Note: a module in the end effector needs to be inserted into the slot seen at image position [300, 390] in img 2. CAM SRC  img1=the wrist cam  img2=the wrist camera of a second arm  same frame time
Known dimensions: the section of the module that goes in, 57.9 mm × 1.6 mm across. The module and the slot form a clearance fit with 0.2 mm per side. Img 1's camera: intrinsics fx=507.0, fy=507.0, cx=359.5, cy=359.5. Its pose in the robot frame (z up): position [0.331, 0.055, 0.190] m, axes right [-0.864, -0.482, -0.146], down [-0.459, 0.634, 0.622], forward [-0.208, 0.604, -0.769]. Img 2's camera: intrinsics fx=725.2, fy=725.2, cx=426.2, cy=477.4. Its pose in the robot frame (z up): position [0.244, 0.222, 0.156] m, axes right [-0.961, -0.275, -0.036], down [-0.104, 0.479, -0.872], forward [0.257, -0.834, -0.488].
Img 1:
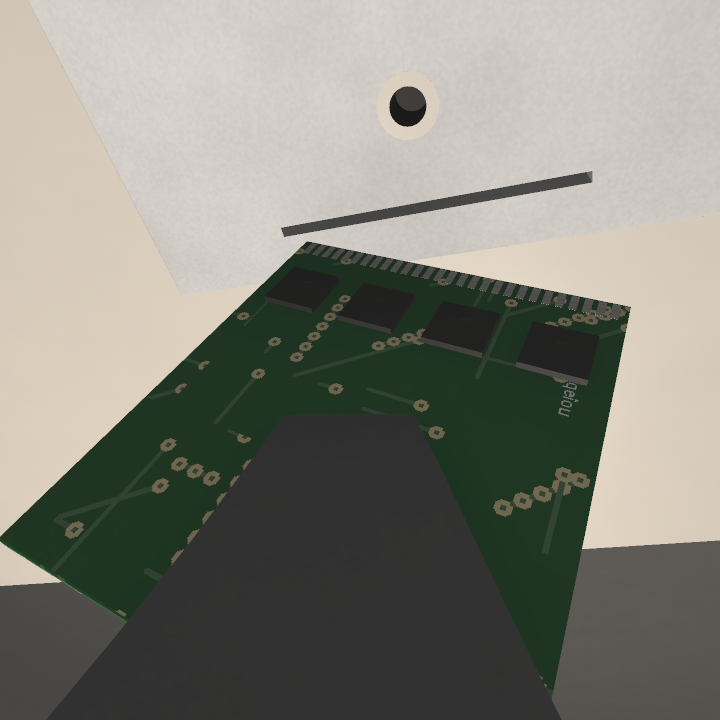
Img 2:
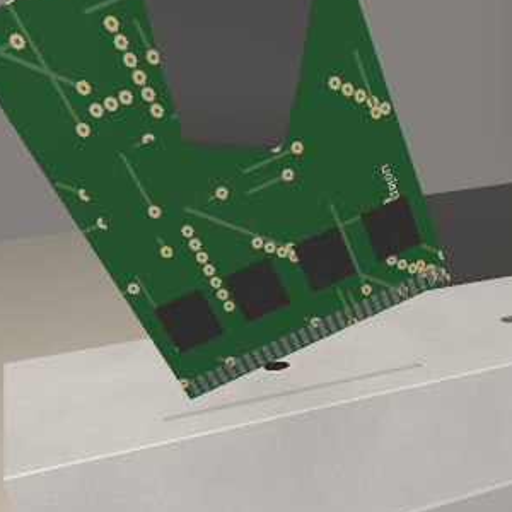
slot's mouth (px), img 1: (425, 206)
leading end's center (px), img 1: (449, 273)
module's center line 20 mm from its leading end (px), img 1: (403, 344)
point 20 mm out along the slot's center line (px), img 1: (419, 256)
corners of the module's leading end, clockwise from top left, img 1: (311, 241), (624, 304), (621, 313), (312, 248)
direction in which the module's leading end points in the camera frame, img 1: [0.45, -0.64, 0.62]
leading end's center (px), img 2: (321, 338)
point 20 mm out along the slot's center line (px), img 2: (288, 299)
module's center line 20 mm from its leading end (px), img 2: (277, 247)
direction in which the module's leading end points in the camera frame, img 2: [0.32, 0.73, 0.61]
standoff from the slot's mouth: 13 mm
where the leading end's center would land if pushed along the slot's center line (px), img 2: (328, 398)
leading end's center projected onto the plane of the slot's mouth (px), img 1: (449, 239)
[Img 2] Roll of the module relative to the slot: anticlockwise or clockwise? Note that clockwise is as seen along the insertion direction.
clockwise
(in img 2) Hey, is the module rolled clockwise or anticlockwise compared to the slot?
clockwise
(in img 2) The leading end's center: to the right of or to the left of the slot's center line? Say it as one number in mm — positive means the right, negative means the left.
+6
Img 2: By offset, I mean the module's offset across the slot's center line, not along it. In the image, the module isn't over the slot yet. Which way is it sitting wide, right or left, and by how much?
Right, 6 mm
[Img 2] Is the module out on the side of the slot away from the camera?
No
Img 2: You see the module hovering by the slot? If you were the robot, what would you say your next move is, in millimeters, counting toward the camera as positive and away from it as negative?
-6 mm
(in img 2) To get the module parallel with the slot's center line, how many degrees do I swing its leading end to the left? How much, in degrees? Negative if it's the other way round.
+18.0
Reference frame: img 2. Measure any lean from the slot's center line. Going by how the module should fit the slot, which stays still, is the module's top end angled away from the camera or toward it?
The top end is angled 7.4 degrees toward the camera.
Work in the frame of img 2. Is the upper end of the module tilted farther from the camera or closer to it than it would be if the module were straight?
closer
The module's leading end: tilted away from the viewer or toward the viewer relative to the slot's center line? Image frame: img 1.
toward
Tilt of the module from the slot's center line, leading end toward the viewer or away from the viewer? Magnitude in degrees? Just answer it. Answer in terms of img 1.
5.8° toward
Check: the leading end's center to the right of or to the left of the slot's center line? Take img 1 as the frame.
right
